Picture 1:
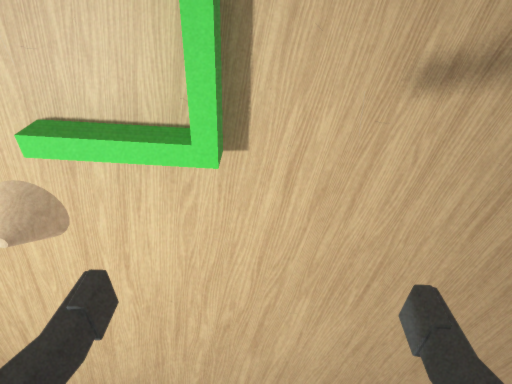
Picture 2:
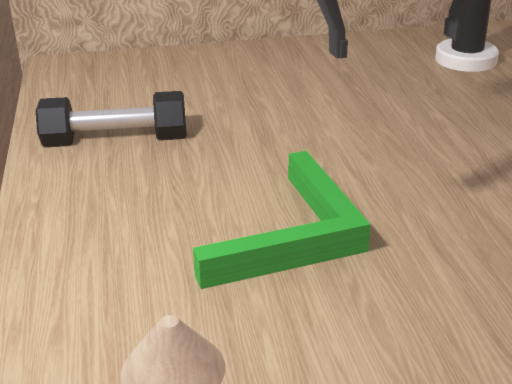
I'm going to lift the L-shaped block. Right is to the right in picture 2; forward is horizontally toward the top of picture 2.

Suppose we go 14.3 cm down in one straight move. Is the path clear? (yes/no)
yes
